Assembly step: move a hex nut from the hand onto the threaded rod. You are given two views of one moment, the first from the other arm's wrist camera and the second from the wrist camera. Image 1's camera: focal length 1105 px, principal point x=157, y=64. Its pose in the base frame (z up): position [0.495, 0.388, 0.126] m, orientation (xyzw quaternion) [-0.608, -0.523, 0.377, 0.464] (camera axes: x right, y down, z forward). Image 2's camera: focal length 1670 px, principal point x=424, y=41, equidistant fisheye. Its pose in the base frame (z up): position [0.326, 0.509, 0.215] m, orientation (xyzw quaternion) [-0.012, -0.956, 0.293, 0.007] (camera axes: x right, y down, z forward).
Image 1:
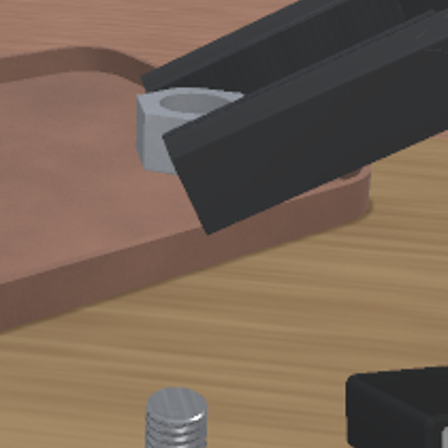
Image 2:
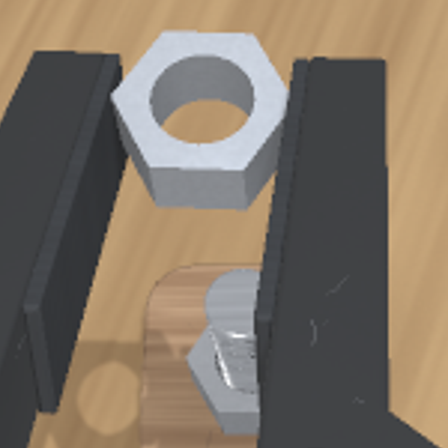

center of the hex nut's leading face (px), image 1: x=193, y=158
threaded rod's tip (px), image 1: x=177, y=403
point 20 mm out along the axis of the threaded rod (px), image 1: x=181, y=289
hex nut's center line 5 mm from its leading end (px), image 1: x=194, y=126
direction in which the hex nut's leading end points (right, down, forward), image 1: [-0.02, 0.97, 0.25]
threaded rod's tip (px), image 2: x=242, y=301
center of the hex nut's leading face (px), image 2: x=207, y=142
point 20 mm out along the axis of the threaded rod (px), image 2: x=226, y=227
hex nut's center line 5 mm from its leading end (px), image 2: x=204, y=117
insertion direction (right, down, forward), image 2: [-0.01, 0.56, 0.83]
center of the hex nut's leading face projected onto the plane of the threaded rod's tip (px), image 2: x=242, y=309
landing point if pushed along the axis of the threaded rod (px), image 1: x=184, y=402
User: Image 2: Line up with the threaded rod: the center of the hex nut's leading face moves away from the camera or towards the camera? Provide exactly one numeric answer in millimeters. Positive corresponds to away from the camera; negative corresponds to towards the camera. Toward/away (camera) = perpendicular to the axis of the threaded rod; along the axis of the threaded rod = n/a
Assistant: +1
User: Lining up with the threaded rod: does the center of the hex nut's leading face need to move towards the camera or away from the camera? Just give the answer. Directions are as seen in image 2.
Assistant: away
